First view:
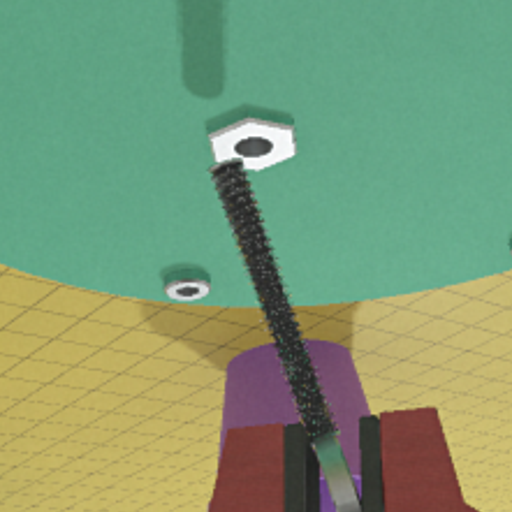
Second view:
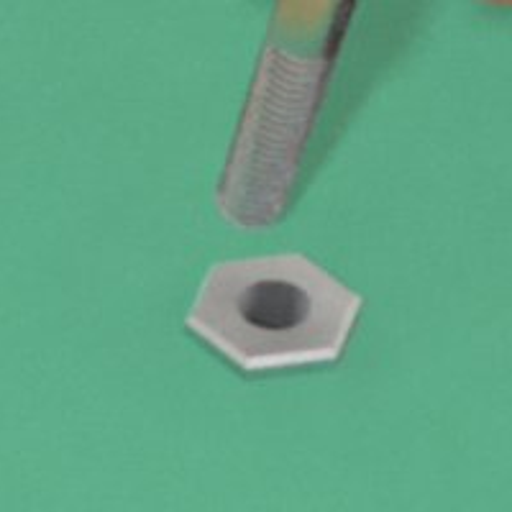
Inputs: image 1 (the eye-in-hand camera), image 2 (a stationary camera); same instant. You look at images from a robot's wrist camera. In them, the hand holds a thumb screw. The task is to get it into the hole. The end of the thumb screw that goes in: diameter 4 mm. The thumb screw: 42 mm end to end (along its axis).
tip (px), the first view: [224, 163]
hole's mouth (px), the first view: [253, 147]
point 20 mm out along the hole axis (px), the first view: [273, 318]
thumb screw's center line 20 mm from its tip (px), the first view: [291, 347]
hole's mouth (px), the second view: [273, 304]
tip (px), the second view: [248, 199]
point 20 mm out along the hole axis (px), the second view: [296, 27]
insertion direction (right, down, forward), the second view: [0.05, 0.66, 0.75]
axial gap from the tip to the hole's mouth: 3.9 mm
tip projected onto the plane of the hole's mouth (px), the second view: [245, 250]
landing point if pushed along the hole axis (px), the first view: [221, 130]
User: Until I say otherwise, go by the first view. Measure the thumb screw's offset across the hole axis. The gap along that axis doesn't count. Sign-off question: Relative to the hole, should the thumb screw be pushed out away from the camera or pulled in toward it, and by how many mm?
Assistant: Out away from the camera, 3.8 mm
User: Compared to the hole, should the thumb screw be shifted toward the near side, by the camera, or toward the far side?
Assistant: Toward the far side, 3.8 mm.
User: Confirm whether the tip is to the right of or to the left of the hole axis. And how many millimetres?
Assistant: 3.1 mm left
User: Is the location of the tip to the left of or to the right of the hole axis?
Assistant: left
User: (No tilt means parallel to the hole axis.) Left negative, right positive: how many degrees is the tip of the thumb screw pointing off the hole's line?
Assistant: -13°
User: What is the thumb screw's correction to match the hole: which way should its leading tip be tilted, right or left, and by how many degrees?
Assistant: Right, 13 degrees
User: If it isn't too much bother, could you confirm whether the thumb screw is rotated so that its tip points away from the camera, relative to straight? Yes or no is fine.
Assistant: No
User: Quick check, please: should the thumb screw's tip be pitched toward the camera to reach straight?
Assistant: No
